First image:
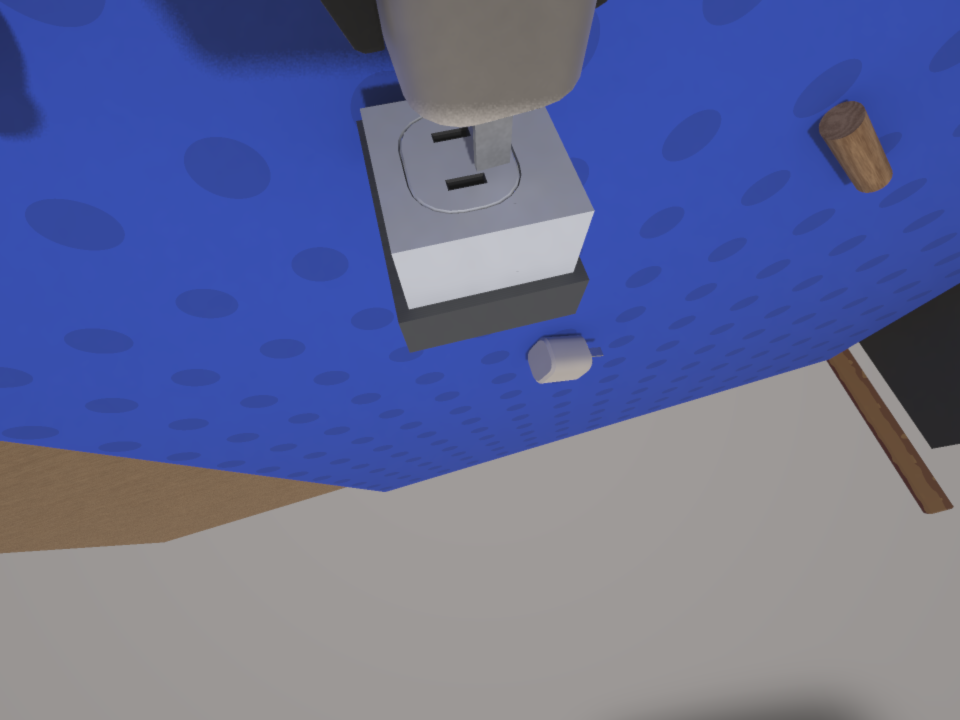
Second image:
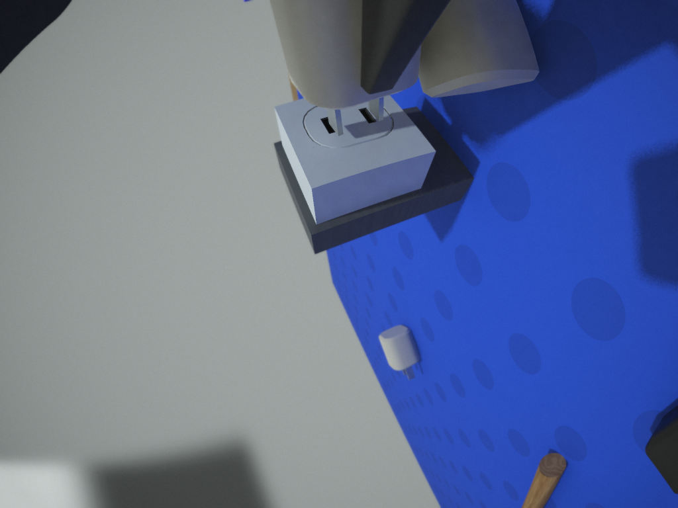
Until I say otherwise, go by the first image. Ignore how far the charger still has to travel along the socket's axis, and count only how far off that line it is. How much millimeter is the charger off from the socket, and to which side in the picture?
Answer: 4.5 mm to the right
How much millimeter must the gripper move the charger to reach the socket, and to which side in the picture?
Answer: 4.5 mm to the left
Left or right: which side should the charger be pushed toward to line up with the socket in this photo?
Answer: left
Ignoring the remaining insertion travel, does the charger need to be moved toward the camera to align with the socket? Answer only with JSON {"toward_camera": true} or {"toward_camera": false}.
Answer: {"toward_camera": true}
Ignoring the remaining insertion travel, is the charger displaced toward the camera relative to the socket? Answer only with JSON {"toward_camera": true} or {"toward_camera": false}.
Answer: {"toward_camera": false}
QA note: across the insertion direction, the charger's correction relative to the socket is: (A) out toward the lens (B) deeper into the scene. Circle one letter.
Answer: A
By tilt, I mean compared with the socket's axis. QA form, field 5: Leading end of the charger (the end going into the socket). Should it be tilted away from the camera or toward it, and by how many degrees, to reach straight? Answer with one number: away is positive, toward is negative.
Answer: -6°
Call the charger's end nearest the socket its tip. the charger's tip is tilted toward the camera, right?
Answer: no
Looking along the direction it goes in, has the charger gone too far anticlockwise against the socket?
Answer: Yes
